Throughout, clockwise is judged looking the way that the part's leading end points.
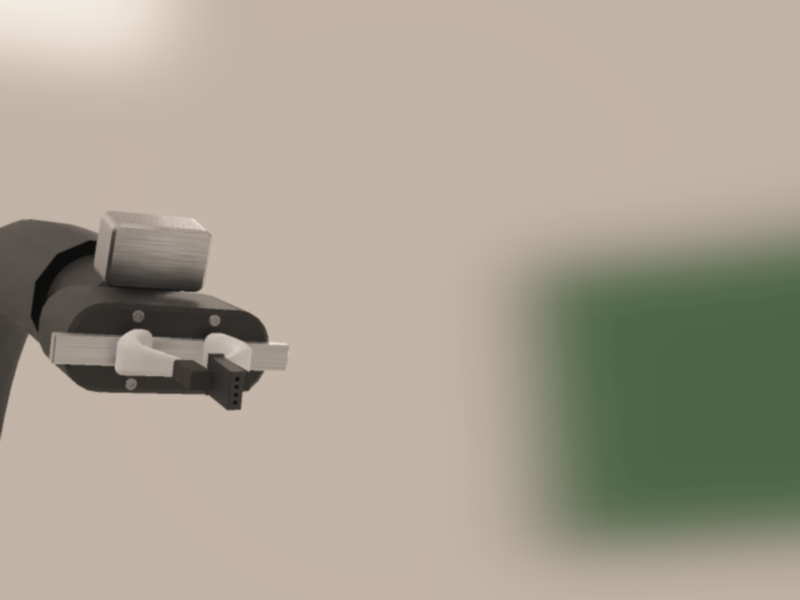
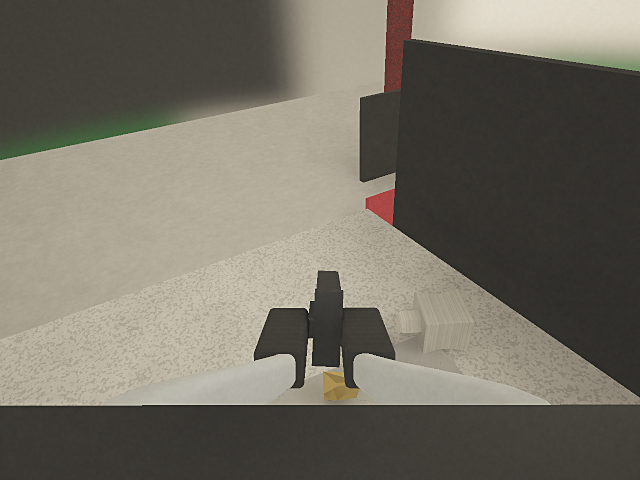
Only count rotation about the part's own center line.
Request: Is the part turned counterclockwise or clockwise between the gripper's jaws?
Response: Clockwise
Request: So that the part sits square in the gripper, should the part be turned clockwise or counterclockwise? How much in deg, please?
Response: Counterclockwise, 3°
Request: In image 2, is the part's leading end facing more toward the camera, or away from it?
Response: Away
